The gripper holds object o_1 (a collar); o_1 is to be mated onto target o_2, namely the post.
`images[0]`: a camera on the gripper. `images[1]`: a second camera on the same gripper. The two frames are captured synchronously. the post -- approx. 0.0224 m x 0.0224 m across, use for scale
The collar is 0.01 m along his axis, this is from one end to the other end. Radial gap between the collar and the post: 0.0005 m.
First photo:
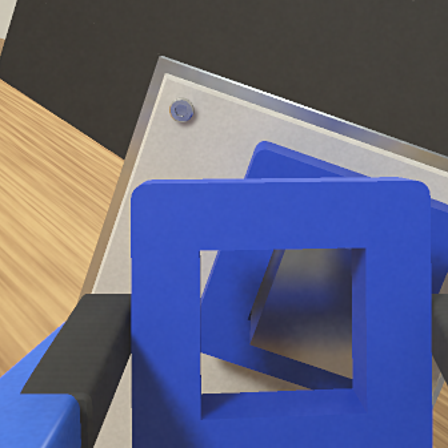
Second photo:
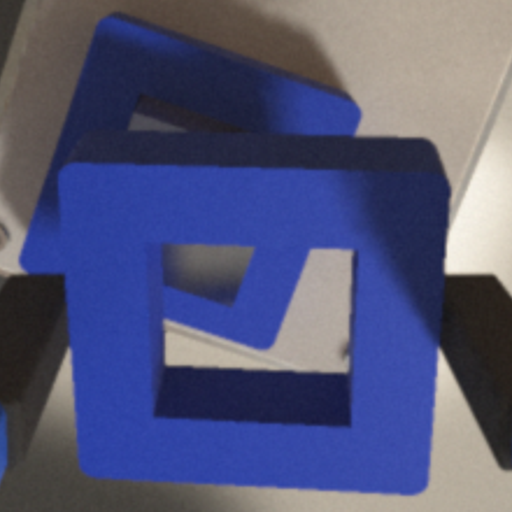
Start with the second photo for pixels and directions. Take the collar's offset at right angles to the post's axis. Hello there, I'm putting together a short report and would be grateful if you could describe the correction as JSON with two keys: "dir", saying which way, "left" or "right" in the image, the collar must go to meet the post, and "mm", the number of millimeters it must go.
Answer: {"dir": "left", "mm": 10}
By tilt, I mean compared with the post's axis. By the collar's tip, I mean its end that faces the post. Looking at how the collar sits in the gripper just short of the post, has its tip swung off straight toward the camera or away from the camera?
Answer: Its tip has swung 9.6° toward the camera.
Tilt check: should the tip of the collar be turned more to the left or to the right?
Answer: left
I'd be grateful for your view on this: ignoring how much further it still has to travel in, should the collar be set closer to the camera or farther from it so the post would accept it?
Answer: closer
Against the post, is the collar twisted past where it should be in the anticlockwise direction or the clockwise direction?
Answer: anticlockwise
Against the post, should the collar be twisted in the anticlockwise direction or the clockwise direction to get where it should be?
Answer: clockwise
